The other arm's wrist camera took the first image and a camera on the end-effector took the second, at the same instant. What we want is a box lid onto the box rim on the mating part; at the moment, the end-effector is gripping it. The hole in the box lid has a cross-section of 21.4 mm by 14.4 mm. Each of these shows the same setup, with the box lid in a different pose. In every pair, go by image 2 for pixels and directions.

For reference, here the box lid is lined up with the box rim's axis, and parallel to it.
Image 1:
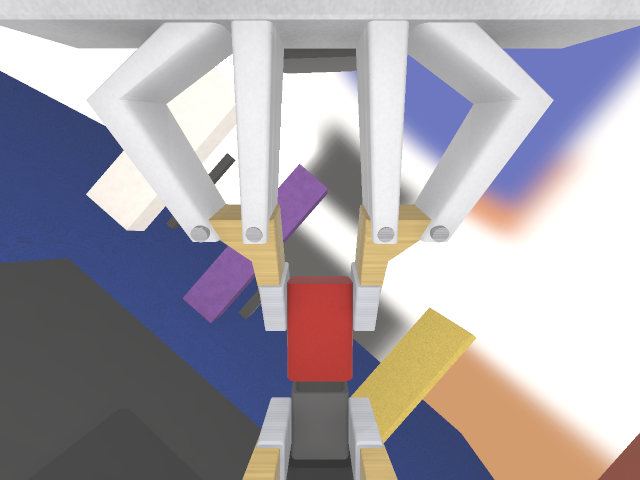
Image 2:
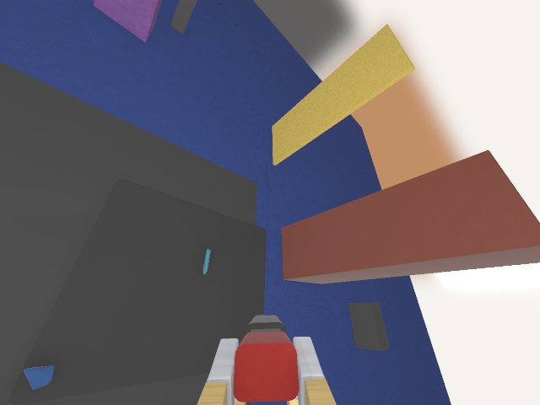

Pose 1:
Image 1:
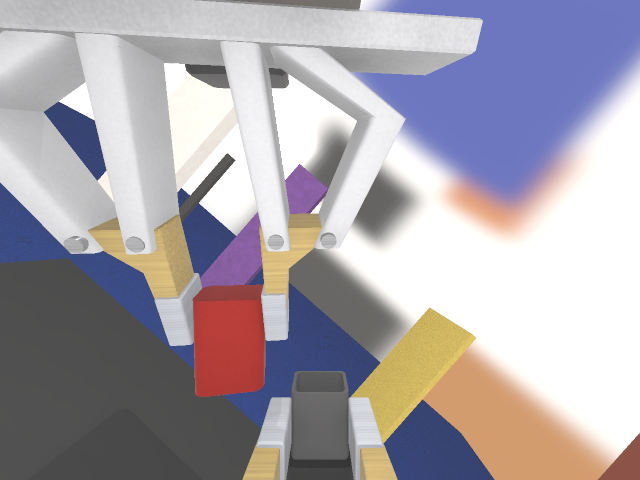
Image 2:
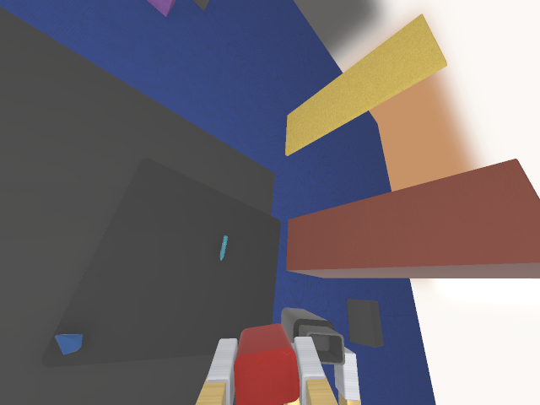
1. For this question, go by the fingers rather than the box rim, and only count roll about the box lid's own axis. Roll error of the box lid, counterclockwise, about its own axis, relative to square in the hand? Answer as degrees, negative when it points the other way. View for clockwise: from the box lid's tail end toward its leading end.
6
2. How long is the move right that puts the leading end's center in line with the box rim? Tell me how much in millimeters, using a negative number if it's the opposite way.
33.4
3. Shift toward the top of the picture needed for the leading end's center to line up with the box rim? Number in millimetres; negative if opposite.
-2.5
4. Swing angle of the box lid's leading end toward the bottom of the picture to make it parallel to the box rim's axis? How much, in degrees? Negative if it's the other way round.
6
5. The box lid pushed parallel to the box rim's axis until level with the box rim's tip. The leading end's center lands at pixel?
x=263, y=343

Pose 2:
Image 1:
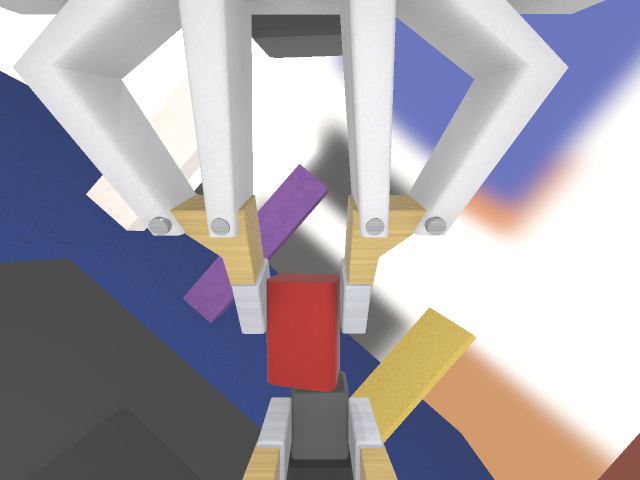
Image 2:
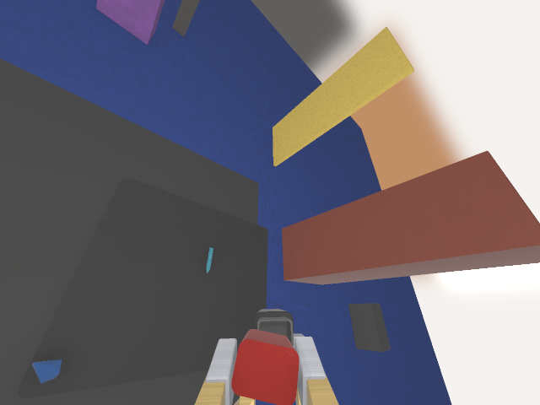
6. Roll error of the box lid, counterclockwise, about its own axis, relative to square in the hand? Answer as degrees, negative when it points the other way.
-11
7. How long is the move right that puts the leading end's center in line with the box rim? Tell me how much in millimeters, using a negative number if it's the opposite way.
5.3
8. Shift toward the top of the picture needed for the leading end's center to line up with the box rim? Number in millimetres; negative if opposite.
6.9
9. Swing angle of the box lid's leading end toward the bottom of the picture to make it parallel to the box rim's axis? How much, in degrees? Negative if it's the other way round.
0
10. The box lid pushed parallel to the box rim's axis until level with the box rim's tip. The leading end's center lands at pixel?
x=265, y=348

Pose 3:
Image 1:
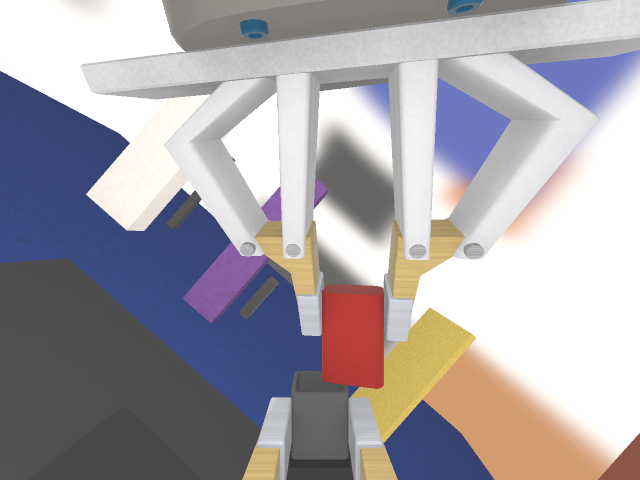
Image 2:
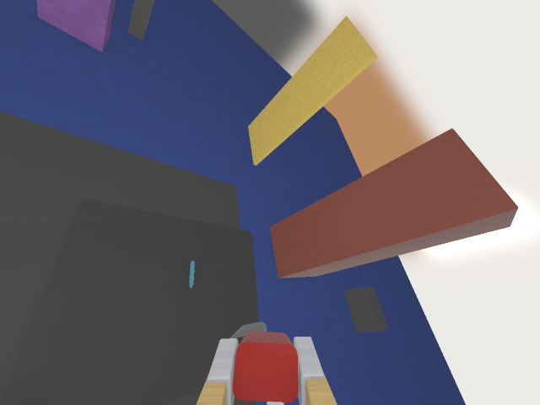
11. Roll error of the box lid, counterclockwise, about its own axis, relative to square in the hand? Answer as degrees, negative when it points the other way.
-4
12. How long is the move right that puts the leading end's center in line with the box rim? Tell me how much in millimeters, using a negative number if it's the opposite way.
-12.5
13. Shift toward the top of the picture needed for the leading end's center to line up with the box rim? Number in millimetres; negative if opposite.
-7.1
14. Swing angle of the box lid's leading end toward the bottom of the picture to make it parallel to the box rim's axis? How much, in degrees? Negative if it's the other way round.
0
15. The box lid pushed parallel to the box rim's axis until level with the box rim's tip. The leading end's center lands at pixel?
x=266, y=350
